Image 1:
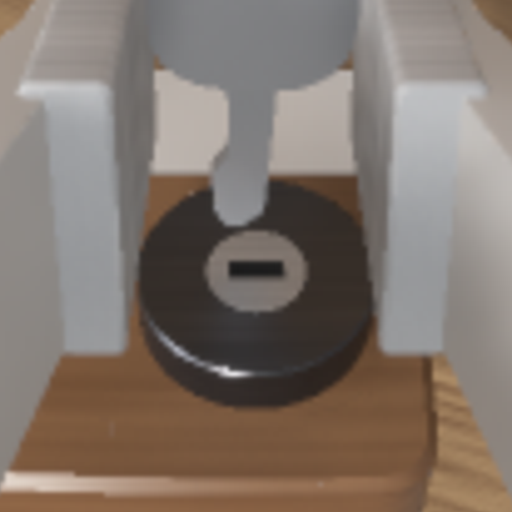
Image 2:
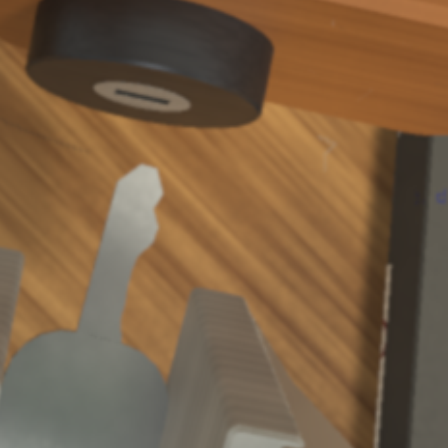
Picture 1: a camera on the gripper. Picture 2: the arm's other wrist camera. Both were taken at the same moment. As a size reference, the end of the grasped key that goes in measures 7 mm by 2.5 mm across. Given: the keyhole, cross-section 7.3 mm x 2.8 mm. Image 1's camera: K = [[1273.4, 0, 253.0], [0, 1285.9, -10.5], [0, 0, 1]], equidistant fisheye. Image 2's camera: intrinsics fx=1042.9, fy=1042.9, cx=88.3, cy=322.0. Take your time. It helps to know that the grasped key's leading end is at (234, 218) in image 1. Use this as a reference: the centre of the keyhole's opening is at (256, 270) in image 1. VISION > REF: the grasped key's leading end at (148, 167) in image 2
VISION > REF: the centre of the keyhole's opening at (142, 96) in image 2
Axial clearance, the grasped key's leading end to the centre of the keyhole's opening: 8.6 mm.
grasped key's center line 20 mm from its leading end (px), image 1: (244, 103)
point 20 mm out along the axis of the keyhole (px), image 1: (256, 172)
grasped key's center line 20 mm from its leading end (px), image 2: (108, 311)
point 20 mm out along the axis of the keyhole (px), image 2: (112, 245)
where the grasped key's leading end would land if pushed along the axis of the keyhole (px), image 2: (160, 104)
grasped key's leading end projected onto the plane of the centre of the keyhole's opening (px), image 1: (235, 258)
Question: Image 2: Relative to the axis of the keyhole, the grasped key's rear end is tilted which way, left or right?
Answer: left
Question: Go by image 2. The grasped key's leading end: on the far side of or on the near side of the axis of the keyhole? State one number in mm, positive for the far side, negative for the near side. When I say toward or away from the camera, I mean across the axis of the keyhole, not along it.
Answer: 2.2
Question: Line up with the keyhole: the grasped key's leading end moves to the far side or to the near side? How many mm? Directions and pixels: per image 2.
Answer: 2.2 mm to the near side
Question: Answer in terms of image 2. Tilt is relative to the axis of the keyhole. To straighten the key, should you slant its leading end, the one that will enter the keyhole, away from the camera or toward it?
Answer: away
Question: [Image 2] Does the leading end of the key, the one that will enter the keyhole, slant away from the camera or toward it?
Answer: toward
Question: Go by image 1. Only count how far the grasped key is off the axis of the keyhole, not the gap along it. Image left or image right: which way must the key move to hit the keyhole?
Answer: Image right
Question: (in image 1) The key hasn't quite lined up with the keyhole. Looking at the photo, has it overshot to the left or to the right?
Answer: It has overshot to the left.
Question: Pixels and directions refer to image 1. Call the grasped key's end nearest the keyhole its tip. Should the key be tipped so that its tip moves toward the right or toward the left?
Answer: Its tip should move toward the right.
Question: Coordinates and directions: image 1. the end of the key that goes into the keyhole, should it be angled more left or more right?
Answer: right
